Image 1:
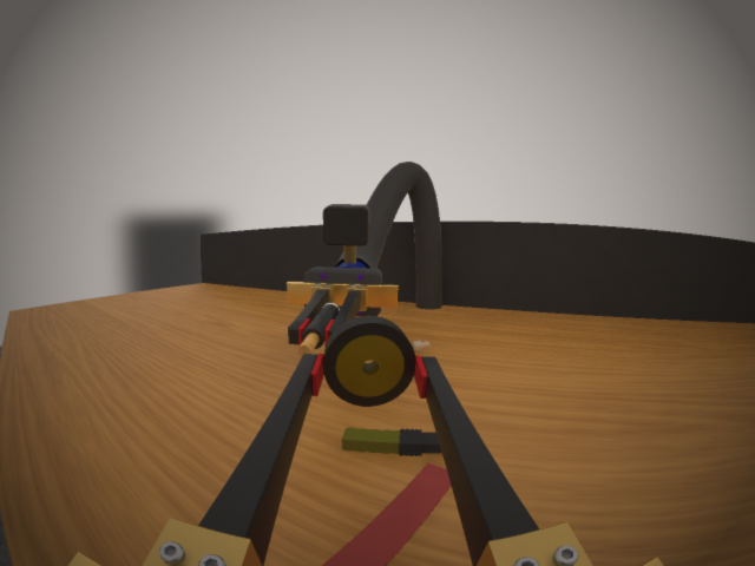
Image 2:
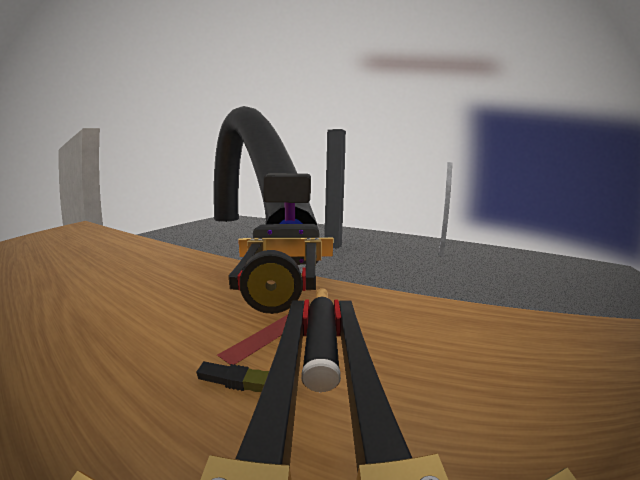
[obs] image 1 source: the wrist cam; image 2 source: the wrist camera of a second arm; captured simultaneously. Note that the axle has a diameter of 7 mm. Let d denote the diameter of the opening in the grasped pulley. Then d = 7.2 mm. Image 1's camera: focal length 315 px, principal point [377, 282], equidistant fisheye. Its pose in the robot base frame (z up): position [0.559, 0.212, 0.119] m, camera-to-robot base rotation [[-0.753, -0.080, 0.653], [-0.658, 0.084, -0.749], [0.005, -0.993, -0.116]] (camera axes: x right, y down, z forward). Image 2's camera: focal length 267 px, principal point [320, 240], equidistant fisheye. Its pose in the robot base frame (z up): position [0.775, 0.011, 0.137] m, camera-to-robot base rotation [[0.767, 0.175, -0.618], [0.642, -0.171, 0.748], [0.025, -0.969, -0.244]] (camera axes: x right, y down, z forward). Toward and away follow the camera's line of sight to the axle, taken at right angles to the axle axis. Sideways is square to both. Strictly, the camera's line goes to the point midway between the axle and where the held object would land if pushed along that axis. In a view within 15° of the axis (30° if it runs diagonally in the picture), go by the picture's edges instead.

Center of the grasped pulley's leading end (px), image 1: [367, 356]
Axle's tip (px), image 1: [304, 351]
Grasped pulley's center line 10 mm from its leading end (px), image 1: [369, 365]
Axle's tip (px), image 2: [322, 293]
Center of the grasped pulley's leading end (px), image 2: [270, 285]
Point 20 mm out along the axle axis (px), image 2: [322, 282]
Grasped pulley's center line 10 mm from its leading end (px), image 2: [271, 280]
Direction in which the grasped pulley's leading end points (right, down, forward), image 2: [0.16, 0.19, -0.97]
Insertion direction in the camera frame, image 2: [-0.01, 0.19, -0.98]
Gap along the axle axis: 6.5 mm
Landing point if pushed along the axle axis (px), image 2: [269, 289]
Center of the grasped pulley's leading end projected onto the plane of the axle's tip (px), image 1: [368, 351]
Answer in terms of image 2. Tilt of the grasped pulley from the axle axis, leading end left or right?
Right
